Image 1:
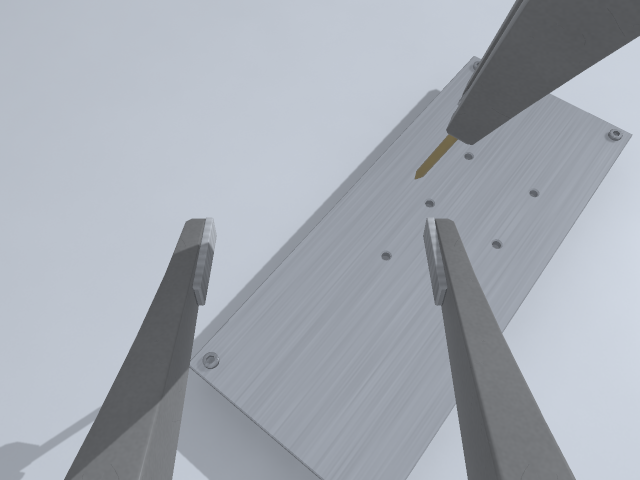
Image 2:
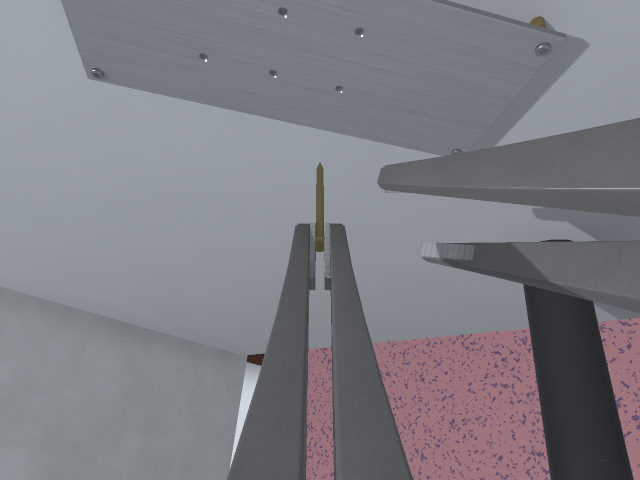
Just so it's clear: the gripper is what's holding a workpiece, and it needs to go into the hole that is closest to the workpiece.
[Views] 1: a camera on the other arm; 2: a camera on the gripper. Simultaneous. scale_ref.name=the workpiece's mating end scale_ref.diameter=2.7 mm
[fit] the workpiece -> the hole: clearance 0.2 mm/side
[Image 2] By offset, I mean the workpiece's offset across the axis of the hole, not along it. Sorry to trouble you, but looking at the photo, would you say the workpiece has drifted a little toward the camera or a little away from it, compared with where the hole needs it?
toward
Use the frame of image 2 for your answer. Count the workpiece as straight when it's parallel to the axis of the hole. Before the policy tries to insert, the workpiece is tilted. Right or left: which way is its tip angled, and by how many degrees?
Left, 4 degrees
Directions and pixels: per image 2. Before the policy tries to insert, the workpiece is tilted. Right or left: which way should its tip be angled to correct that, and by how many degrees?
Right, 4 degrees
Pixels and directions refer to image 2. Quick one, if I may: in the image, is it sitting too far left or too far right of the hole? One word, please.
left
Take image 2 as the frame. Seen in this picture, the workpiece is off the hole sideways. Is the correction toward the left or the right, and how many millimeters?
Toward the right, 5 mm
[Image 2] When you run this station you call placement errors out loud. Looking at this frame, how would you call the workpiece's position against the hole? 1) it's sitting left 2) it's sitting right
1
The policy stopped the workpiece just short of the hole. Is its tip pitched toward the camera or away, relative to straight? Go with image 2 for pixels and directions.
Its tip is pitched away from the camera.
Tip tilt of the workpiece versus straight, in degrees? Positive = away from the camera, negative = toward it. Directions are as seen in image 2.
+16°
